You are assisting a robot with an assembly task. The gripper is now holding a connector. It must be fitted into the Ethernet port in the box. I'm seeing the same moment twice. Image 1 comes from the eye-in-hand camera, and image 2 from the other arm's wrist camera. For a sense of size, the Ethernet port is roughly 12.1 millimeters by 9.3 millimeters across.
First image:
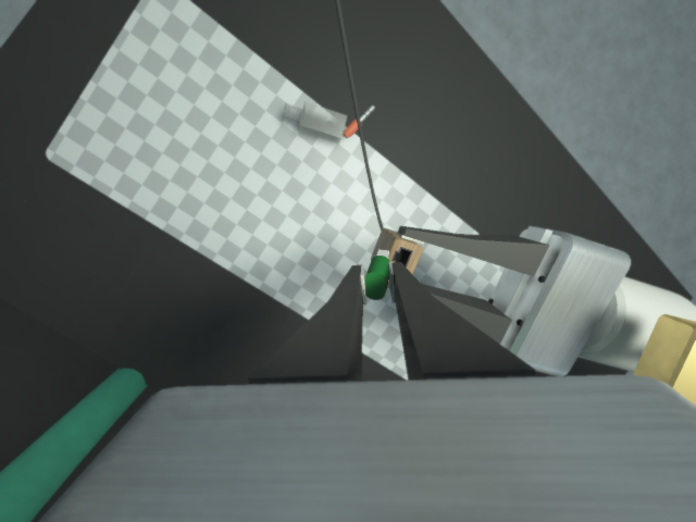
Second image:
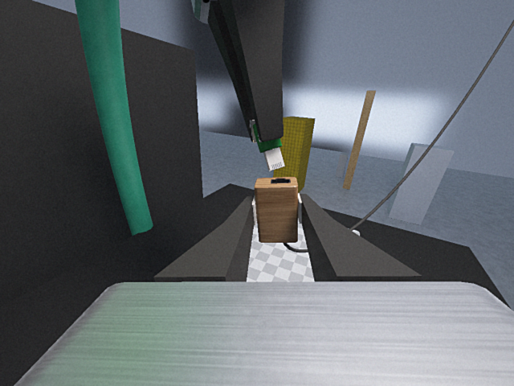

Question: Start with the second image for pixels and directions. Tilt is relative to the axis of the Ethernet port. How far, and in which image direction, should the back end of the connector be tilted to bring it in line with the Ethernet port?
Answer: 14° to the right
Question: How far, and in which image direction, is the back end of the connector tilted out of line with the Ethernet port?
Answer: 14° to the left
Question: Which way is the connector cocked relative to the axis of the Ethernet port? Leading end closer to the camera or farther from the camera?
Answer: closer
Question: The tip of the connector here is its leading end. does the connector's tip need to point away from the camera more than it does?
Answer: yes
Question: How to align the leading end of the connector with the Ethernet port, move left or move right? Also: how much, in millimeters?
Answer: right, 3 mm
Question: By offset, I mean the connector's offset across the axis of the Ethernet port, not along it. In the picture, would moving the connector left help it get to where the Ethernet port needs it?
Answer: No
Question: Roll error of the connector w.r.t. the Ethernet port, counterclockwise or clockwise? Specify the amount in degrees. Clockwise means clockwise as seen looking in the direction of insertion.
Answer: counterclockwise, 18°
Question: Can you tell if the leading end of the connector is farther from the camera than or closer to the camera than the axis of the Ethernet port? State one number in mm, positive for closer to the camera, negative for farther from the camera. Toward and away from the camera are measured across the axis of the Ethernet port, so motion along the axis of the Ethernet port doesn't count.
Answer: -14
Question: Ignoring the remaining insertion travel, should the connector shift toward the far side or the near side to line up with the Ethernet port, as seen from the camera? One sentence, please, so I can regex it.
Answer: It should shift toward the near side.
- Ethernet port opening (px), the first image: x=402, y=258
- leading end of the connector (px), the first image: x=383, y=258
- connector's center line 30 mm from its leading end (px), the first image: x=376, y=281
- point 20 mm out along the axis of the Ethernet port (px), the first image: x=411, y=267
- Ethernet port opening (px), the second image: x=280, y=181
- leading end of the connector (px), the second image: x=276, y=168
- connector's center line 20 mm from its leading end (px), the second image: x=269, y=143
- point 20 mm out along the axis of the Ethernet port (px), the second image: x=279, y=153
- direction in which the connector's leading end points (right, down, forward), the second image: [0.29, 0.95, 0.12]
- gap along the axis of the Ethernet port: 5 mm
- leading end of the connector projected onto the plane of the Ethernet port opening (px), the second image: x=276, y=175
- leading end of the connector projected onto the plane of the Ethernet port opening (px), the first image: x=381, y=256
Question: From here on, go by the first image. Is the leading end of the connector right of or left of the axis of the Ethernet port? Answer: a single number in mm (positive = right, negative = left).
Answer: -14
